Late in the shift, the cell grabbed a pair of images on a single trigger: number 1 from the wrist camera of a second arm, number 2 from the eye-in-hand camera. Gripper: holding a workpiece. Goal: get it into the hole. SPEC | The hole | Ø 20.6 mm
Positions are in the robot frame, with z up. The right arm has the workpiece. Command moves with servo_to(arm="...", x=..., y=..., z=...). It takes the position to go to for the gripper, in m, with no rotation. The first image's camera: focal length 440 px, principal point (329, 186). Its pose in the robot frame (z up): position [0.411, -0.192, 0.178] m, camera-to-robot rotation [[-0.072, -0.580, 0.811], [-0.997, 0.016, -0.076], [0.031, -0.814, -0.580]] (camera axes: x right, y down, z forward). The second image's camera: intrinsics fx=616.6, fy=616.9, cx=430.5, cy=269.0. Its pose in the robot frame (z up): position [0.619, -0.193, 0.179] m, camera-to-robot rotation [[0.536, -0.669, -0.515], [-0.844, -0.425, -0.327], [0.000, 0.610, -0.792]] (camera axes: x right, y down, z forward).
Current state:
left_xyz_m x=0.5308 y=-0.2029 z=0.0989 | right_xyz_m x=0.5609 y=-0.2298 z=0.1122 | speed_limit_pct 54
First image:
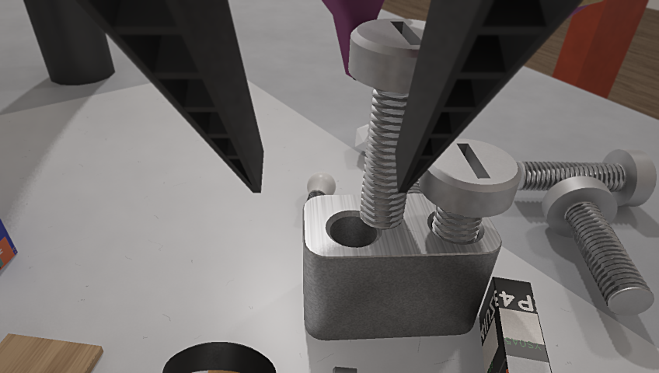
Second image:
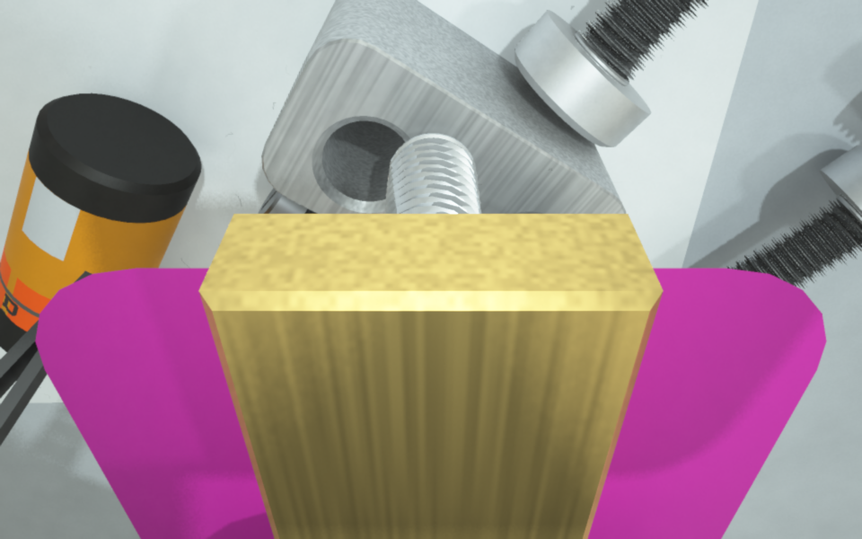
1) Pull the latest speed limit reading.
54%
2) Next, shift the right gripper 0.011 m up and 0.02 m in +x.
servo_to(arm="right", x=0.5809, y=-0.2298, z=0.1232)
